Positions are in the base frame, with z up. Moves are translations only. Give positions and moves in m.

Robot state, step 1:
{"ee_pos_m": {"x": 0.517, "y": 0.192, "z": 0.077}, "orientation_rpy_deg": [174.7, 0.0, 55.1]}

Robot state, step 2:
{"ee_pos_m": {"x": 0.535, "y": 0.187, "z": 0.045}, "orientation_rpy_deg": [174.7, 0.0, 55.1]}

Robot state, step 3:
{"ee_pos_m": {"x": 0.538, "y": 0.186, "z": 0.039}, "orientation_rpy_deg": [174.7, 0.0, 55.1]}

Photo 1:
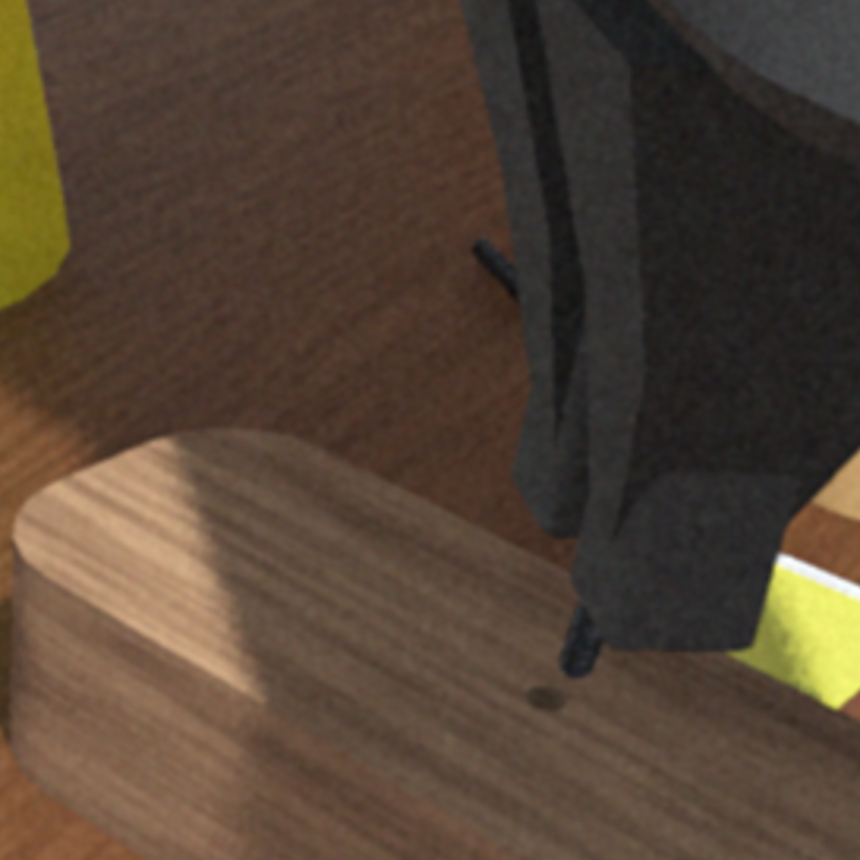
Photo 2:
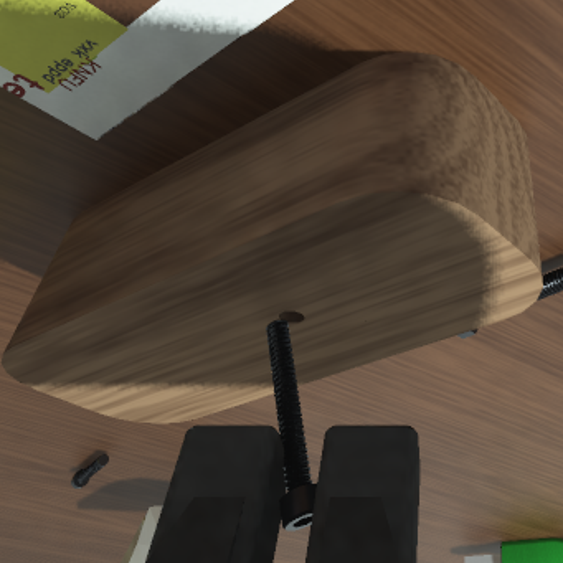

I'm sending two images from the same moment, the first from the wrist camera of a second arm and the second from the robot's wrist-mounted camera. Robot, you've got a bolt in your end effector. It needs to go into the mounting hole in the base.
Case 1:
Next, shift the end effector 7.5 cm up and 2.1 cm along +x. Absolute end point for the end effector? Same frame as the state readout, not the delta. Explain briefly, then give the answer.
Now at {"x": 0.538, "y": 0.186, "z": 0.039}
Move by {"x": 0.021, "y": 0.000, "z": 0.075}
x: 0.538 + 0.021 = 0.559
y: 0.186 + 0.000 = 0.186
z: 0.039 + 0.075 = 0.114
Answer: {"x": 0.559, "y": 0.186, "z": 0.114}
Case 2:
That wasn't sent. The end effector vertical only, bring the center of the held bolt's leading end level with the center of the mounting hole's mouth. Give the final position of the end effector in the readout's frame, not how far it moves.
{"x": 0.538, "y": 0.186, "z": 0.037}
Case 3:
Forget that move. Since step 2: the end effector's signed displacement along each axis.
{"x": 0.003, "y": -0.001, "z": -0.006}
